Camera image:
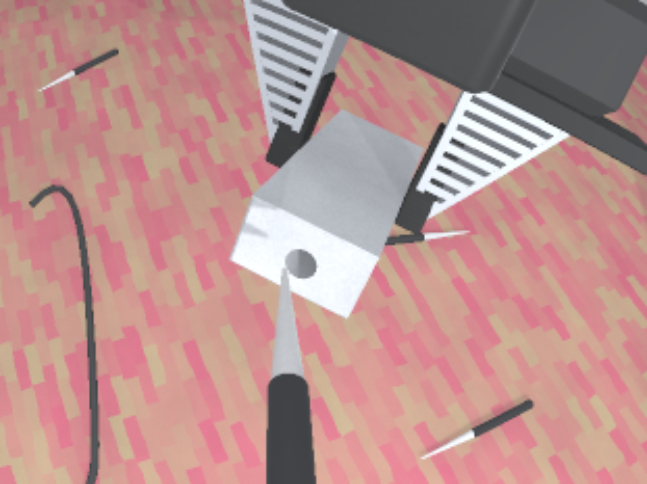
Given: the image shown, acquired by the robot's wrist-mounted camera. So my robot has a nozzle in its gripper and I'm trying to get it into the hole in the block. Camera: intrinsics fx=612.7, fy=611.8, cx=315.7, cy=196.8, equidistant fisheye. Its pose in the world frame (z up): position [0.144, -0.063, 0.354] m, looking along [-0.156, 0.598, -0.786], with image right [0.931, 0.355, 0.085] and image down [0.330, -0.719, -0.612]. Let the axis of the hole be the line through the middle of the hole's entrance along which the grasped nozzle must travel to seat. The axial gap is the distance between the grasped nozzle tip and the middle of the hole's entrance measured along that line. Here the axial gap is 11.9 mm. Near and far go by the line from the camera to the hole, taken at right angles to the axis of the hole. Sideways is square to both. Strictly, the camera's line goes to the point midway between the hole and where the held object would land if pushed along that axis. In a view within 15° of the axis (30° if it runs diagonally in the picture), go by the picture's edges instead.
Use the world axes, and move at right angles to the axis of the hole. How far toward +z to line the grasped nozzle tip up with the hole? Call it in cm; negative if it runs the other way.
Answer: -0.4

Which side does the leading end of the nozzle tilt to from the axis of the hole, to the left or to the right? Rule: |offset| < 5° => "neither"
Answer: Left

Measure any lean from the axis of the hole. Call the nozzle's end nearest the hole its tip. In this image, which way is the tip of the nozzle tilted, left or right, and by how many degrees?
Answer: Left, 16.8 degrees

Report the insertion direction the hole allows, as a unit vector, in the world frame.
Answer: [0.00, 0.89, -0.45]

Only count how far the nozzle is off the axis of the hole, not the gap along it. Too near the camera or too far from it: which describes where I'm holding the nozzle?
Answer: Too near the camera.

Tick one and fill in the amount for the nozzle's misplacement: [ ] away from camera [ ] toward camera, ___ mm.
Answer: Toward camera, 4 mm

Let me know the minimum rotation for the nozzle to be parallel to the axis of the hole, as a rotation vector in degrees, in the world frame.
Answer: [5, -9, -17]
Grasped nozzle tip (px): [284, 270]
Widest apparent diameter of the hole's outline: 33 px
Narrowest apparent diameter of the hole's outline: 28 px
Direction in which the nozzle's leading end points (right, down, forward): [-0.06, -0.38, 0.92]
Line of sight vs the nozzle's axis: 29.1°
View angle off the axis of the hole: 33.1°
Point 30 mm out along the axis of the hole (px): [251, 339]
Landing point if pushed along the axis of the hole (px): [302, 244]
